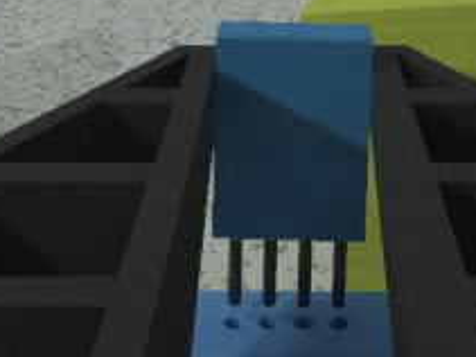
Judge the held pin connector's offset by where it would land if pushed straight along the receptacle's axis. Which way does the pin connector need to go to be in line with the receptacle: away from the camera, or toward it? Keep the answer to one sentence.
It needs to go toward the camera.
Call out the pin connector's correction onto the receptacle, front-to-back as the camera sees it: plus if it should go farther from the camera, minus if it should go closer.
-1.1 mm
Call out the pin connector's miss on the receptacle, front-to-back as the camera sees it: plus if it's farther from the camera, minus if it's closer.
+1.1 mm
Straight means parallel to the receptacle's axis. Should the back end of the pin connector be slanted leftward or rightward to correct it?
It should be slanted leftward.
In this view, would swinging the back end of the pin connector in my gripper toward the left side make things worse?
No
